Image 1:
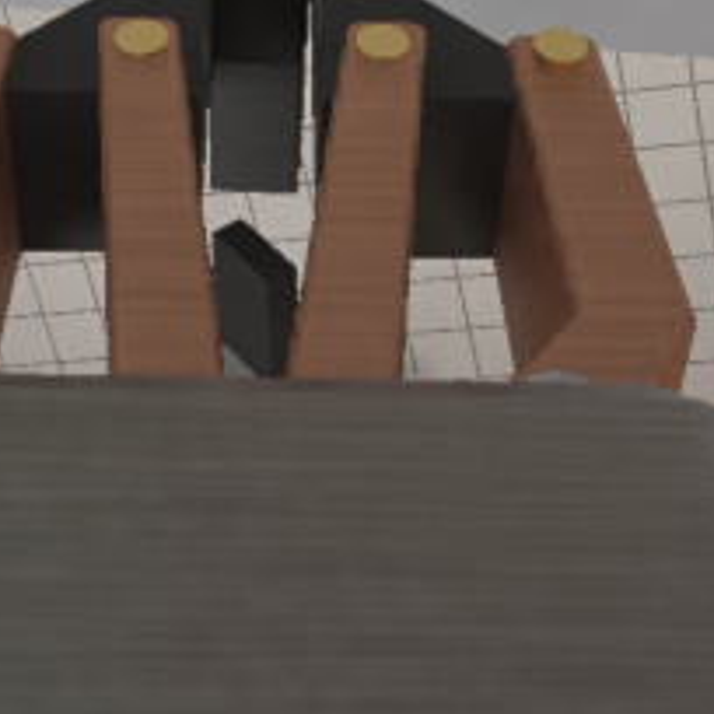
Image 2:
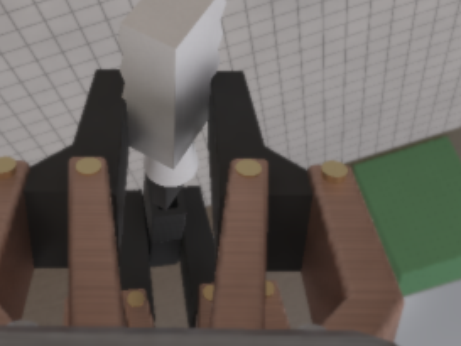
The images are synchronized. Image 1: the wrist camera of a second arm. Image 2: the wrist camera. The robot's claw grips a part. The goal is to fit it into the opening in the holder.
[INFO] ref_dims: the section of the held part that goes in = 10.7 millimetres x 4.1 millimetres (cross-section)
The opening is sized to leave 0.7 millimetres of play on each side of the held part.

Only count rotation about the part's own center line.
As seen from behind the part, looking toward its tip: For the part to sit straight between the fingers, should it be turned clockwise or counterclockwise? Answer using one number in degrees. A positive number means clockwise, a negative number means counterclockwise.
-30.6
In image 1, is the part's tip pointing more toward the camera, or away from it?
Toward
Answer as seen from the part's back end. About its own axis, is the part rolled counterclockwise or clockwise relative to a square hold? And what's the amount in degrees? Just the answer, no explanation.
Clockwise, 30.6°
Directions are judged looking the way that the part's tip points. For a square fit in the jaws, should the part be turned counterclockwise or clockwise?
Counterclockwise
